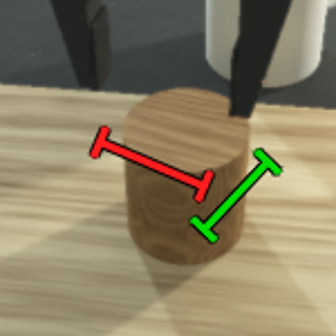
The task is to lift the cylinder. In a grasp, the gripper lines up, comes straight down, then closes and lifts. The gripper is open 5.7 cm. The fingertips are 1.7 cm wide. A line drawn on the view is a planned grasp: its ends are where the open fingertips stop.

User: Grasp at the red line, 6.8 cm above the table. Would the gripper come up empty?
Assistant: Yes.
